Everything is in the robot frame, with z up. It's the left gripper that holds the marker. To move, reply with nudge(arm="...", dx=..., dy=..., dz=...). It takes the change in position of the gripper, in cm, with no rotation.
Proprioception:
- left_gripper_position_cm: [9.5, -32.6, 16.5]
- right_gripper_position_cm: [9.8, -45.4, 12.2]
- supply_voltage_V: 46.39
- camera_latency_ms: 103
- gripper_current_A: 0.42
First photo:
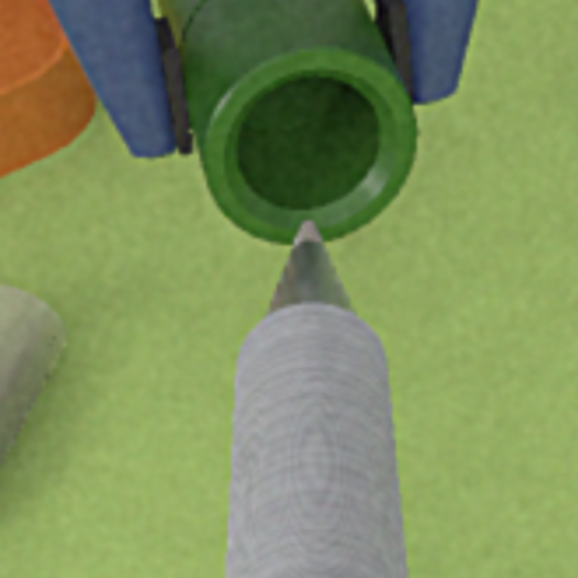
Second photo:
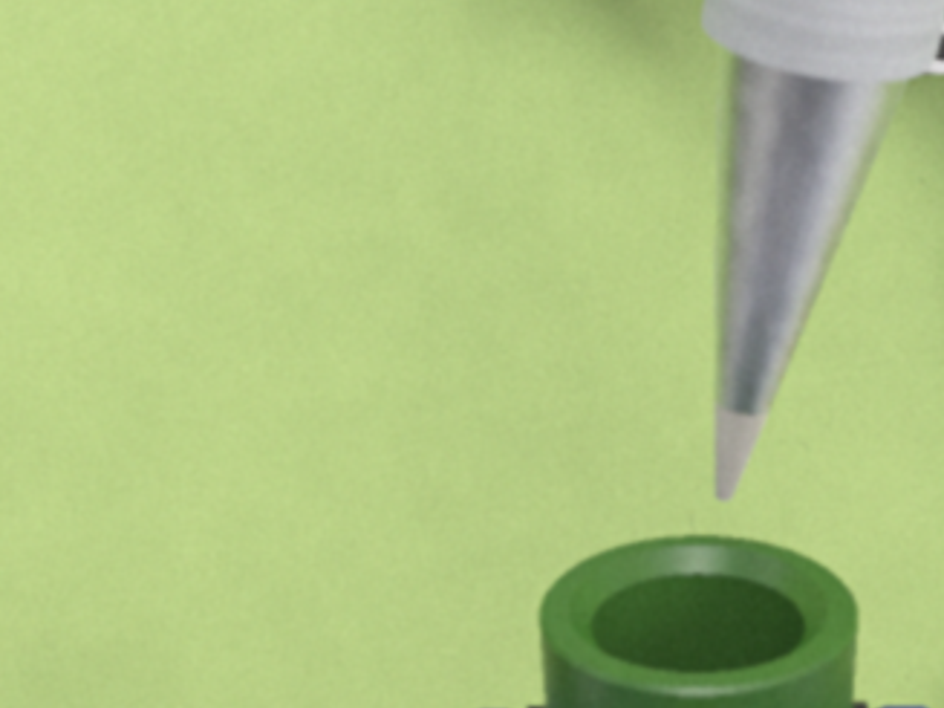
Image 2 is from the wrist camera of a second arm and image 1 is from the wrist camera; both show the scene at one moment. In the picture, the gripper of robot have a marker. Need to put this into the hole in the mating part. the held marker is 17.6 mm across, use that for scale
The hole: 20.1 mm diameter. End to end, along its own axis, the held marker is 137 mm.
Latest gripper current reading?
0.42 A
